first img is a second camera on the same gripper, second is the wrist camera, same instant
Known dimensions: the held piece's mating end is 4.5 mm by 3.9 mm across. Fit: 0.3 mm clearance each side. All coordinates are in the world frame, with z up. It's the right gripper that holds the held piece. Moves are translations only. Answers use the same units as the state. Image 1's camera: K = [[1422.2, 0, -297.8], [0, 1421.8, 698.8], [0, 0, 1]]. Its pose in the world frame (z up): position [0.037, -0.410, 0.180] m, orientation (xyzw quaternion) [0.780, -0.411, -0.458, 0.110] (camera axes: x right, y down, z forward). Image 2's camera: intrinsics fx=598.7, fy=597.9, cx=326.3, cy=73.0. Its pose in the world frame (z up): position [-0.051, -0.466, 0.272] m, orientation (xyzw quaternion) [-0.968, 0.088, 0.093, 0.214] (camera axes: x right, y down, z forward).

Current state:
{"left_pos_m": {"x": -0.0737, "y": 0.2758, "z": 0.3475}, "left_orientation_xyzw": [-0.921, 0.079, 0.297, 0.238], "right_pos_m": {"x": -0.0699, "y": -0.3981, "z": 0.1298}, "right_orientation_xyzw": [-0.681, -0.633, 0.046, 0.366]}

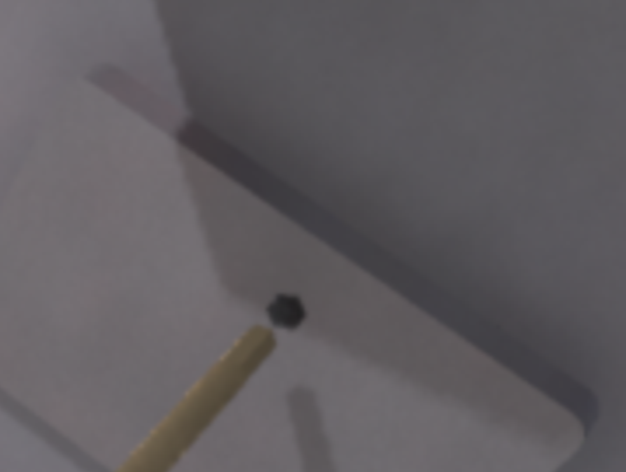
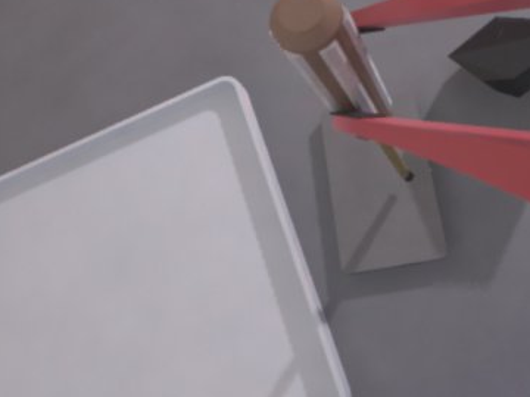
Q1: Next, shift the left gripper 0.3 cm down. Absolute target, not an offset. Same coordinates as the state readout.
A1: {"x": -0.0737, "y": 0.2758, "z": 0.3445}
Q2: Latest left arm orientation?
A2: [-0.921, 0.079, 0.297, 0.238]
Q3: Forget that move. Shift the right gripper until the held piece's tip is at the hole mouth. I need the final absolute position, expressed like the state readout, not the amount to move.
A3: {"x": -0.0686, "y": -0.3981, "z": 0.1237}
